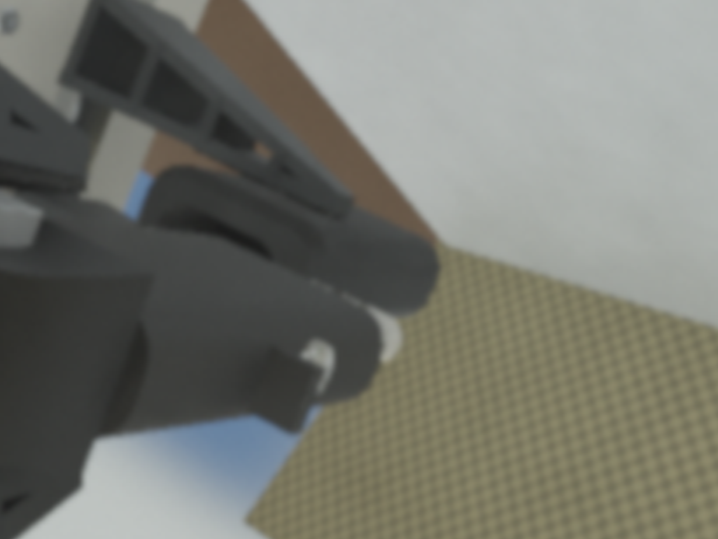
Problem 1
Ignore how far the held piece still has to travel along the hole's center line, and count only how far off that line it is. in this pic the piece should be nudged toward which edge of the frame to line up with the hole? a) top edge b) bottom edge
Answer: a
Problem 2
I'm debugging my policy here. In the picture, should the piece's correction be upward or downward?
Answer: Upward
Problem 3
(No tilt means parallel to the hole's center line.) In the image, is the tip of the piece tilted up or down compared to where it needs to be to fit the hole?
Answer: down
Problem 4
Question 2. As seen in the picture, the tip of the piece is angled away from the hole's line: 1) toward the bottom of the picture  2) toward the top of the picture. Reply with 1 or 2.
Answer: 1
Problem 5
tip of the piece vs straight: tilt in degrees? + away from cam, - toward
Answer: -5°
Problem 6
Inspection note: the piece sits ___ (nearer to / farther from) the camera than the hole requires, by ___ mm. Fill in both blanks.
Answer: Nearer to, 30 mm
